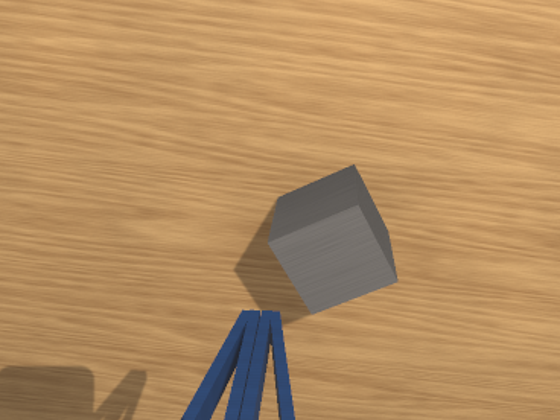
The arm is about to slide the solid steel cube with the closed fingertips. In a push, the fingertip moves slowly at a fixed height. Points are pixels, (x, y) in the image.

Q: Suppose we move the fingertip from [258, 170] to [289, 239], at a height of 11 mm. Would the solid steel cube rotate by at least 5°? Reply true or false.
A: true
